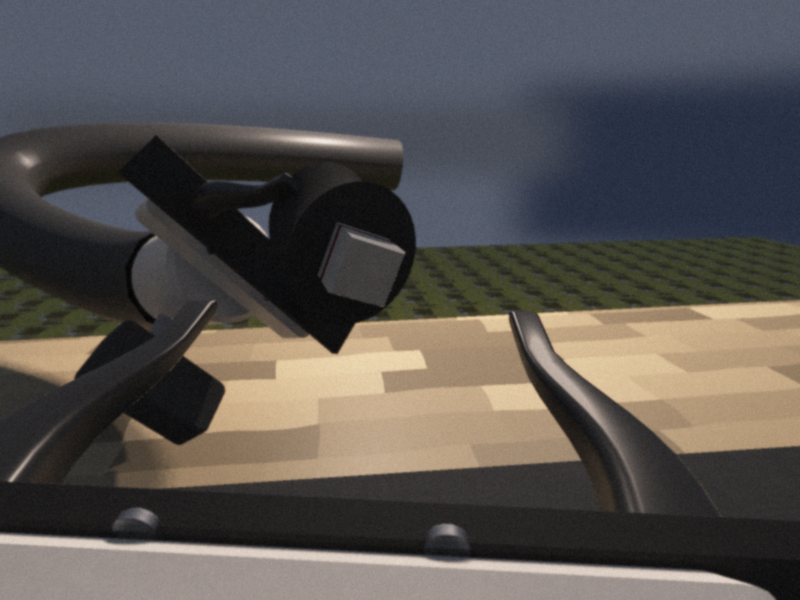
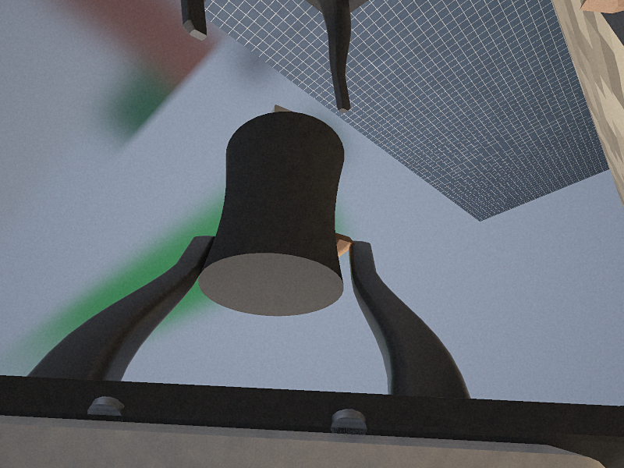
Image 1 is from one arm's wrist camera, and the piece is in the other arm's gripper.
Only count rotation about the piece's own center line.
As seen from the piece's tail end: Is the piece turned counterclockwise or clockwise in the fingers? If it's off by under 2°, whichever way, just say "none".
clockwise
